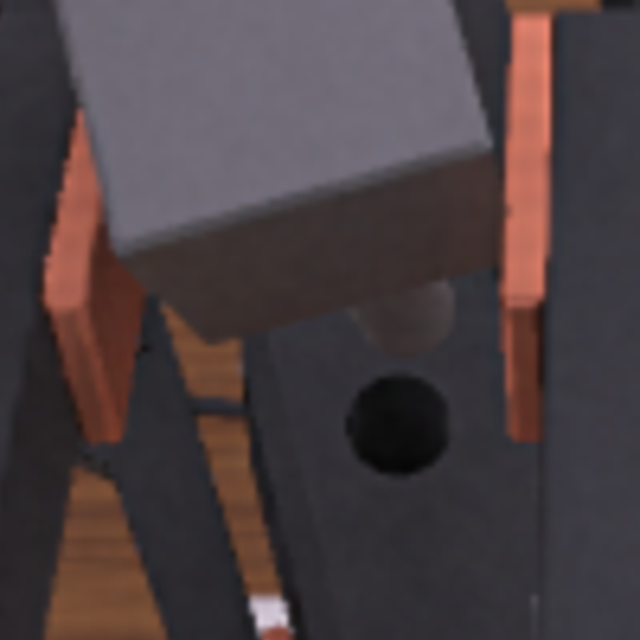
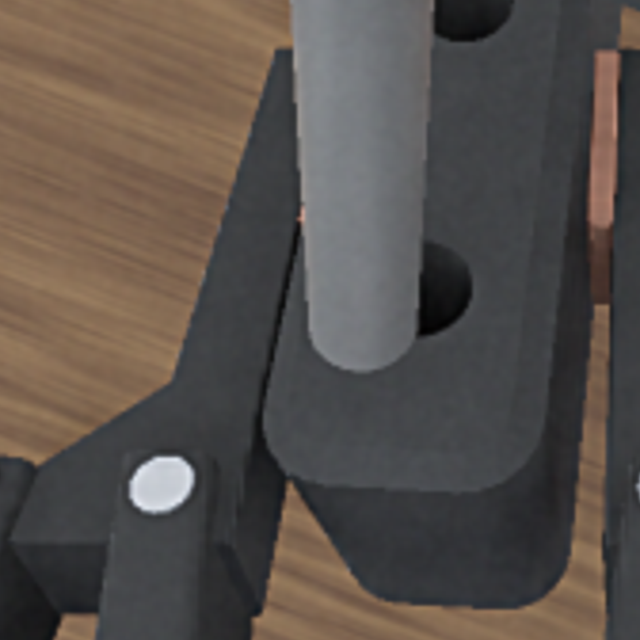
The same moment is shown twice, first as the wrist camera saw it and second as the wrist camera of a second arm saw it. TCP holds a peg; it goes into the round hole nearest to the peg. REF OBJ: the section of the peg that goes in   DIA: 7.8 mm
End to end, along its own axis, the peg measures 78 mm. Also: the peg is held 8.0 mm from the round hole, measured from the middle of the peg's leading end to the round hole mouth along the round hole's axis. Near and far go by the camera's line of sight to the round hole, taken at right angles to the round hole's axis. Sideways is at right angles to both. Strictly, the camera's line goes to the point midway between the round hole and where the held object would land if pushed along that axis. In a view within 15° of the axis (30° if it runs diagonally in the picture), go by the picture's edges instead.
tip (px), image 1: x=405, y=308
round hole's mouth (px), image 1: x=399, y=425
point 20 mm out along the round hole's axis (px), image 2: x=378, y=162
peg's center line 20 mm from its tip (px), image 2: x=363, y=162
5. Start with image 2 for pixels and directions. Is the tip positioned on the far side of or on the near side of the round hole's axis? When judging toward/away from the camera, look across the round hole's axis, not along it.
near side
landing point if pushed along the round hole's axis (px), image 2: x=381, y=366
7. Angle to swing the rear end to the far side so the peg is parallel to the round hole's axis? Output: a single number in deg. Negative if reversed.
-2
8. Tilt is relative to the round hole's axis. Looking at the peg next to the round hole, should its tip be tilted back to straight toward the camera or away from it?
Its tip should be tilted back away from the camera.
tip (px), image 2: x=363, y=323
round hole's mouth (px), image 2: x=420, y=288
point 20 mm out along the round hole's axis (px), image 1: x=406, y=346
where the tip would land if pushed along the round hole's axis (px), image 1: x=403, y=340
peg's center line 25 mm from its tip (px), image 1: x=372, y=243
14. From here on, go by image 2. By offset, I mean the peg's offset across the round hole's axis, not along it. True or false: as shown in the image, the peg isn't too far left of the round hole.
False
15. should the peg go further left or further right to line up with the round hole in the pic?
further right
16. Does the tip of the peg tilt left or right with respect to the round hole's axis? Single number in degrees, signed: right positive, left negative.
-11
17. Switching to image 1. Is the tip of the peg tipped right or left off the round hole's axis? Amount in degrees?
right, 6°
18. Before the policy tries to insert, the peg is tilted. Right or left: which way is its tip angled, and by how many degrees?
Right, 6 degrees
